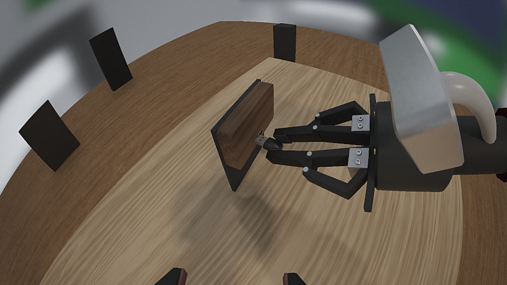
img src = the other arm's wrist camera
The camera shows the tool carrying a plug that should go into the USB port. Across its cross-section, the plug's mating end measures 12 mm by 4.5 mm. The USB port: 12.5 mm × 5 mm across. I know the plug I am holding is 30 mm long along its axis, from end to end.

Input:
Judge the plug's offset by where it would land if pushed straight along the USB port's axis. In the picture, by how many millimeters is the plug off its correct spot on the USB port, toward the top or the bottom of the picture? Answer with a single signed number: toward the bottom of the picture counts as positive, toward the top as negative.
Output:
+6.1 mm
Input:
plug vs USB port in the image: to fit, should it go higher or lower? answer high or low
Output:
high
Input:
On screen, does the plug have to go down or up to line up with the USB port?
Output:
Up
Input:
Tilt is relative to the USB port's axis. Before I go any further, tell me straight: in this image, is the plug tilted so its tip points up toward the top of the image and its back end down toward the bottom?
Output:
Yes
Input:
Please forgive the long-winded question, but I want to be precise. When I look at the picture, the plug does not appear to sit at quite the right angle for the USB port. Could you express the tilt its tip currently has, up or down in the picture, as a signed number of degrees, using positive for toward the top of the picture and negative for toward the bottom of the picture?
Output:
+6°
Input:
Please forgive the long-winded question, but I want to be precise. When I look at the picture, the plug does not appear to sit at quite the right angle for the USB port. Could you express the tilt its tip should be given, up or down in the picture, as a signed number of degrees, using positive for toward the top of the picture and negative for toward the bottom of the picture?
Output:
-6°
